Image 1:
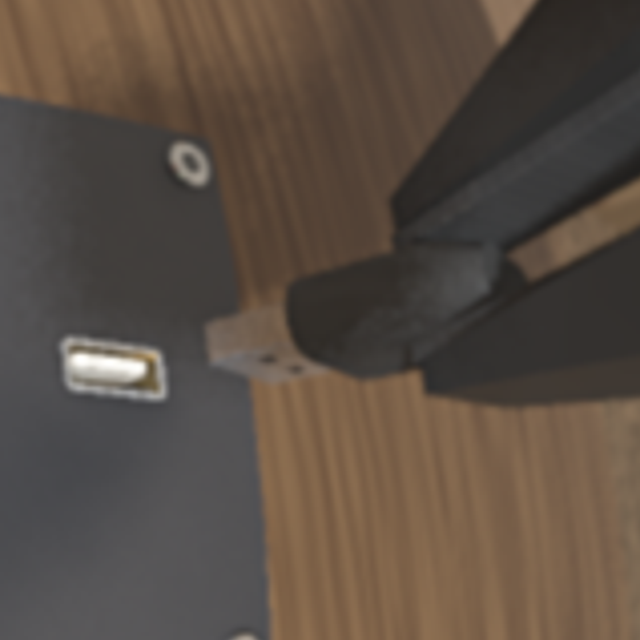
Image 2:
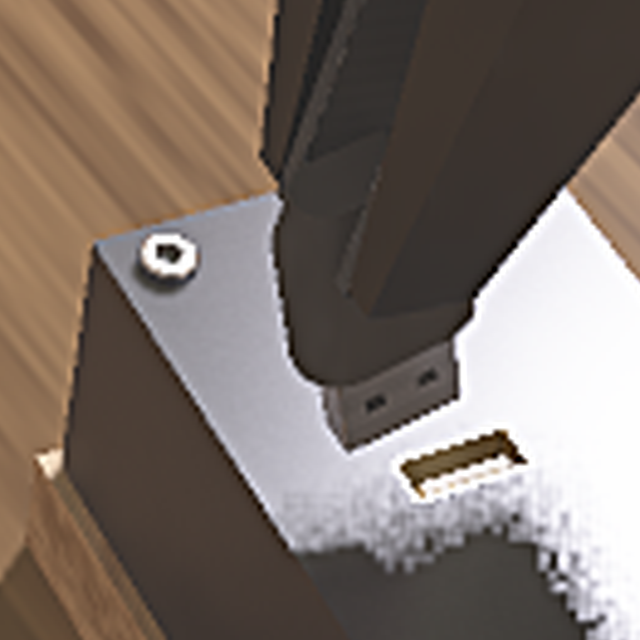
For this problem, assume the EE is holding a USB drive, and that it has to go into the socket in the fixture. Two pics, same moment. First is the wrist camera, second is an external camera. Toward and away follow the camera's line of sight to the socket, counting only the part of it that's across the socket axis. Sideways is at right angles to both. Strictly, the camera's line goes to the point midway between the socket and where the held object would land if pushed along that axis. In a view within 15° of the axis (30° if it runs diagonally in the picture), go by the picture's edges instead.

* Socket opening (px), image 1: (115, 369)
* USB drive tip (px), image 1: (239, 354)
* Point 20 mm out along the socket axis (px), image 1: (217, 313)
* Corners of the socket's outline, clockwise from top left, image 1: (66, 343), (156, 354), (161, 394), (70, 384)
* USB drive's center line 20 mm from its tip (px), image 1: (392, 316)
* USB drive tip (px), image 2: (393, 410)
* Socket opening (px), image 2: (462, 463)
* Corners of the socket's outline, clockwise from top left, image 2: (394, 463), (504, 427), (529, 462), (419, 500)
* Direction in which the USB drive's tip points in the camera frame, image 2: [0.04, 0.62, 0.78]
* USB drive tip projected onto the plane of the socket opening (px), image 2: (373, 488)
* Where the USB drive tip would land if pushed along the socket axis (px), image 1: (182, 381)
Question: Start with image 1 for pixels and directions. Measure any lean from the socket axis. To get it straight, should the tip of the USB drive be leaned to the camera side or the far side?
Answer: Lean it 12° to the far side.
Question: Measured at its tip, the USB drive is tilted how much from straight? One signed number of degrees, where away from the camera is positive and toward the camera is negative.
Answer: -12°
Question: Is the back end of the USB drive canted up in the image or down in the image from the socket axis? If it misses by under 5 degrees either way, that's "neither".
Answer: Down
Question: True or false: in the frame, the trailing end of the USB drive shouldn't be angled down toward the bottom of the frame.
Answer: True
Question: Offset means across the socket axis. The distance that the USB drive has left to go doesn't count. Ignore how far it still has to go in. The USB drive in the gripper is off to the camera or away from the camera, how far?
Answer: Away from the camera, 8.3 mm.
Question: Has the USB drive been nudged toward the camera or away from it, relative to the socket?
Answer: Away from it
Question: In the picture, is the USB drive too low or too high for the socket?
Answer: It's too low in the picture.
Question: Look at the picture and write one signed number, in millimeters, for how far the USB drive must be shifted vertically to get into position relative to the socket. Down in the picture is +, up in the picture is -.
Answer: -4.8 mm
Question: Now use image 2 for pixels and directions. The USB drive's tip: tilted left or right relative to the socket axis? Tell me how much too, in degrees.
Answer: 12 degrees right
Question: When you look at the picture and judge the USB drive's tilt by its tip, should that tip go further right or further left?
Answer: The tip should go further left.
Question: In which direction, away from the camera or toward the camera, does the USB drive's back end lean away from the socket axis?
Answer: Toward
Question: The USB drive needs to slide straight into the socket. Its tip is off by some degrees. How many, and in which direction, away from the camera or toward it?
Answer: 8 degrees, away from the camera.
